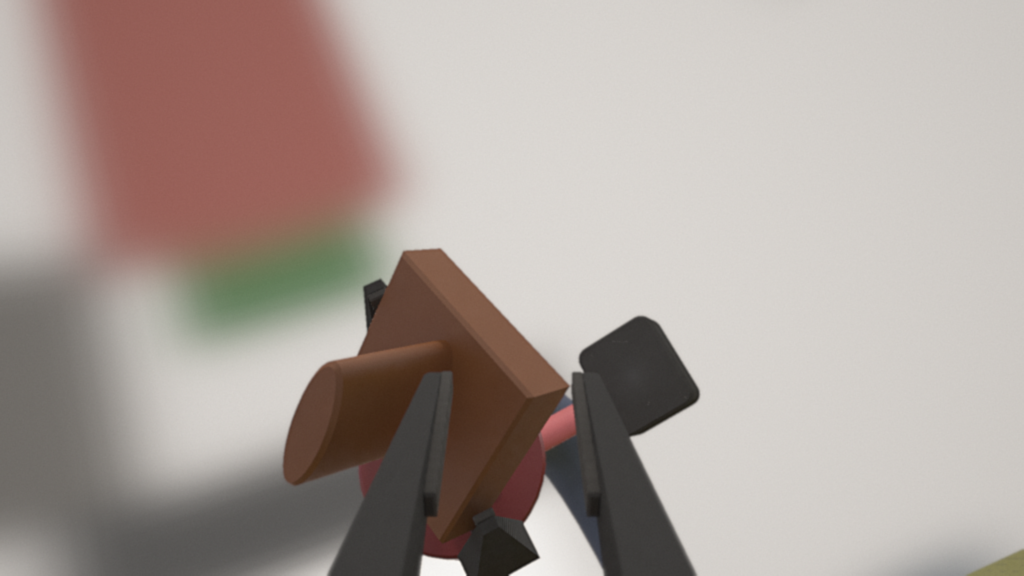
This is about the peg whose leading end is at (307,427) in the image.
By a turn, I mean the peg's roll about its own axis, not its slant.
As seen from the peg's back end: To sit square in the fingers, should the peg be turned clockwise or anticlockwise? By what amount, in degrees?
Anticlockwise, 17.4°
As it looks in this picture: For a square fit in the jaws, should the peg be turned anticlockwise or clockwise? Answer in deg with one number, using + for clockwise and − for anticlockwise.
17.4
